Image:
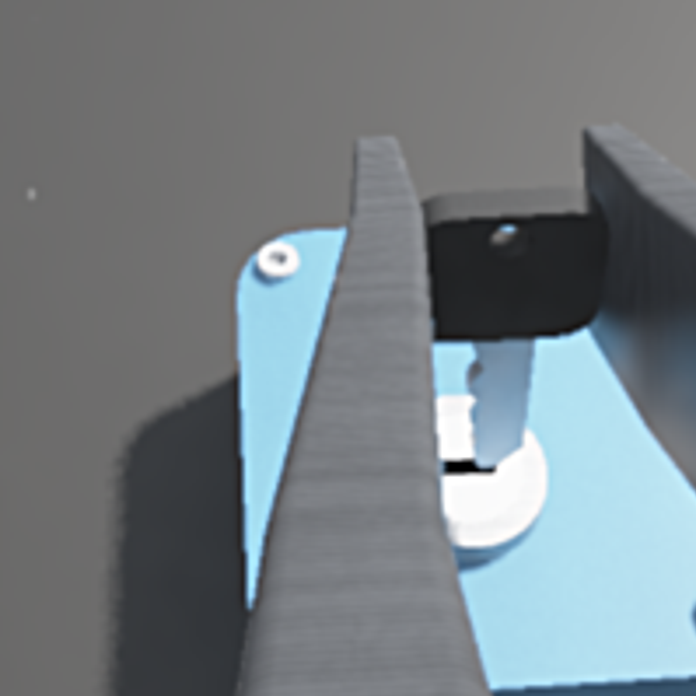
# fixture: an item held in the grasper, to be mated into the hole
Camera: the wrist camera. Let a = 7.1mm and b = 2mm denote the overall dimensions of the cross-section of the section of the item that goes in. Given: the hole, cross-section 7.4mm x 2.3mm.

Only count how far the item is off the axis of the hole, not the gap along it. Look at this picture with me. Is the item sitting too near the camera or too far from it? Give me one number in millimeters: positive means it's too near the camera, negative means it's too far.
+2.9 mm

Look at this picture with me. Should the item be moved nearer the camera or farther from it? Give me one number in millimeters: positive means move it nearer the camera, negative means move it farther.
-2.9 mm

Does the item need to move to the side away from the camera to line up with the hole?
Yes

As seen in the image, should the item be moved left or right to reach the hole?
Left
